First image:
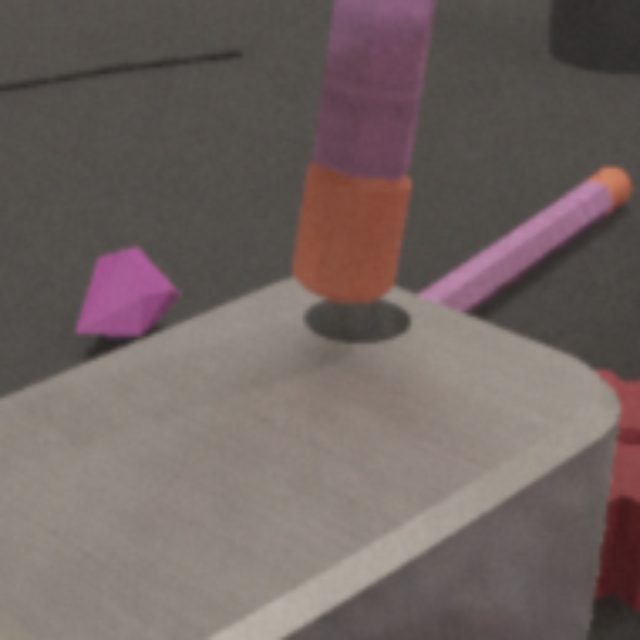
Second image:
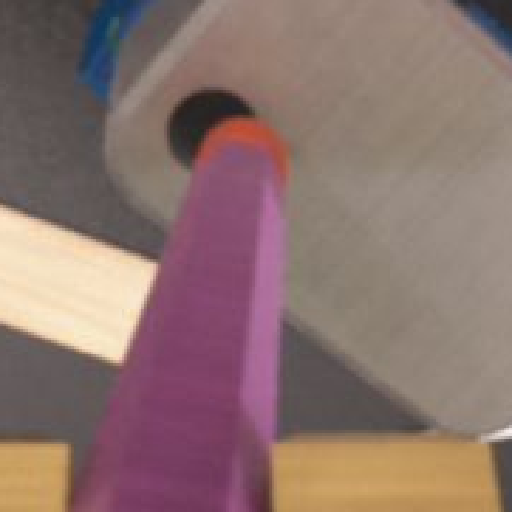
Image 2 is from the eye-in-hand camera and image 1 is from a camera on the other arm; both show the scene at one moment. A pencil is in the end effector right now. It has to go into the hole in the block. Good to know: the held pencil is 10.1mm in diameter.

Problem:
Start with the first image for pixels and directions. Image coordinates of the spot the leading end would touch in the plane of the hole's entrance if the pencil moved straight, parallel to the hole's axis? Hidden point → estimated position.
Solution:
(339, 333)

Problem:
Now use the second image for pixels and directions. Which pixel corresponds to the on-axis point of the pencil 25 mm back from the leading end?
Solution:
(233, 208)

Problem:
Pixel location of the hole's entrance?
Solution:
(212, 132)

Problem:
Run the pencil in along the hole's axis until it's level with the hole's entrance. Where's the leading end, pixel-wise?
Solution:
(240, 146)

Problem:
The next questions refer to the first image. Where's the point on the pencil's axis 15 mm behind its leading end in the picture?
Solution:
(364, 141)

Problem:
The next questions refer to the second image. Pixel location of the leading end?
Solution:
(243, 159)

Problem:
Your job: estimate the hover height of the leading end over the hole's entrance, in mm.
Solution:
4.9

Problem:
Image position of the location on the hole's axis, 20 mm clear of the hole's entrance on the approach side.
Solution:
(219, 189)

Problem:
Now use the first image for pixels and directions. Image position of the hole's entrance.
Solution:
(357, 319)

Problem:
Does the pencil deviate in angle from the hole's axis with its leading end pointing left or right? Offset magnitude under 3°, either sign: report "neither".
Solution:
left

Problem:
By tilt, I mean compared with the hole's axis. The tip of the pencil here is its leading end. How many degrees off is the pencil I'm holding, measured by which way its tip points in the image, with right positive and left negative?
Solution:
-7°

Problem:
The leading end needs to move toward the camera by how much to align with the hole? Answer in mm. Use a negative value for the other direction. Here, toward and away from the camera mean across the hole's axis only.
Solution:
-3.3

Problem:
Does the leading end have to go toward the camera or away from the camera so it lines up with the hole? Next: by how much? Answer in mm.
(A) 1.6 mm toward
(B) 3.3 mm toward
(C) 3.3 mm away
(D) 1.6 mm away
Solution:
C

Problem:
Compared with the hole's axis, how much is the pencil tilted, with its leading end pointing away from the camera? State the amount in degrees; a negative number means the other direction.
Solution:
-5

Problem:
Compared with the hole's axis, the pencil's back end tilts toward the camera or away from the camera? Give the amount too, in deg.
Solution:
5° away

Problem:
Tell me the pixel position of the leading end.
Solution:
(341, 288)

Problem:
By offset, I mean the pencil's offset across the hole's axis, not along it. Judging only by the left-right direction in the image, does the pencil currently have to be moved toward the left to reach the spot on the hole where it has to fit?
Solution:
No

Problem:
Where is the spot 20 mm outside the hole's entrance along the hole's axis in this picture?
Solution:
(363, 131)

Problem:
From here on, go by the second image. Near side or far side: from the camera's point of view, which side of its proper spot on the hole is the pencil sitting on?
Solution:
Far side
